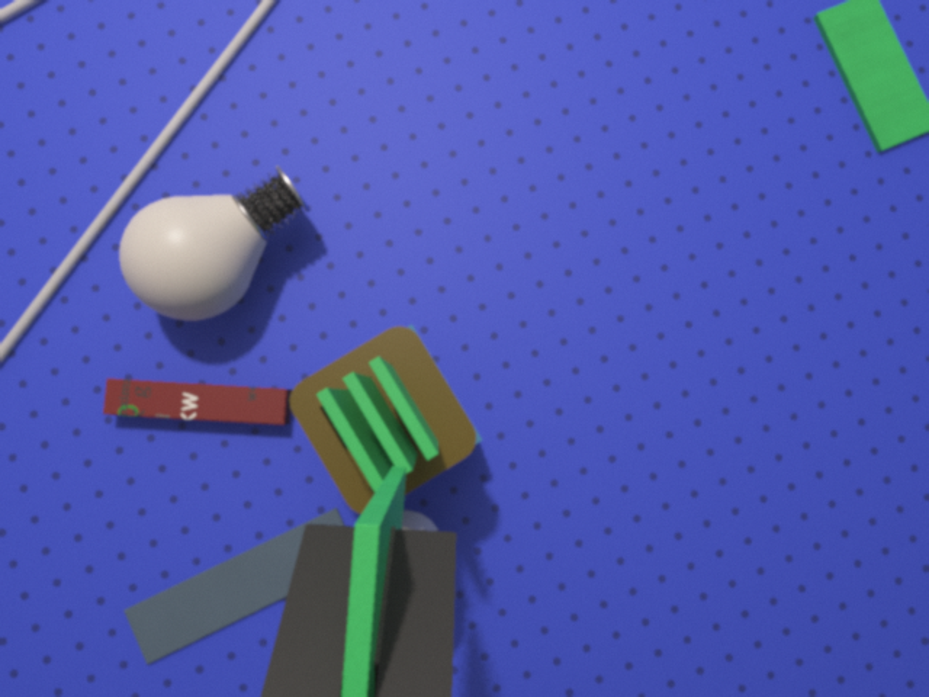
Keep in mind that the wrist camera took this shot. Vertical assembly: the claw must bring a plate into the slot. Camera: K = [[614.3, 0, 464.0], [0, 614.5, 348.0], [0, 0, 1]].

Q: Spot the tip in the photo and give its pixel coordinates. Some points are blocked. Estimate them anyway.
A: (395, 528)
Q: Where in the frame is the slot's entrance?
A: (347, 444)
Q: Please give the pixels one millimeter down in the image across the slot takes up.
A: 2.6
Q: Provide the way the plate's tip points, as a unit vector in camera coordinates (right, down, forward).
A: [-0.04, 0.08, 1.00]
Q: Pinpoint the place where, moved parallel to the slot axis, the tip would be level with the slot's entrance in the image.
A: (405, 495)
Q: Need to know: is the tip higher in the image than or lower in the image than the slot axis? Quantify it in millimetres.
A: Lower, 20.0 mm
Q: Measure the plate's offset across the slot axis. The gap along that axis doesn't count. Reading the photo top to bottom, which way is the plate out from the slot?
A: Toward the bottom
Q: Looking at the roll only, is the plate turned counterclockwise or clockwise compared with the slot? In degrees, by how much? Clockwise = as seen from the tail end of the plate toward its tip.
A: Clockwise, 35 deg
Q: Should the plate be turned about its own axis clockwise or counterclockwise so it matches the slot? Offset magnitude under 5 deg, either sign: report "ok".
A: Counterclockwise
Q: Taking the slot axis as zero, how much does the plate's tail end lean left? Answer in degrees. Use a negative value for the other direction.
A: 0
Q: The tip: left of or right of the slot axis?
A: Right
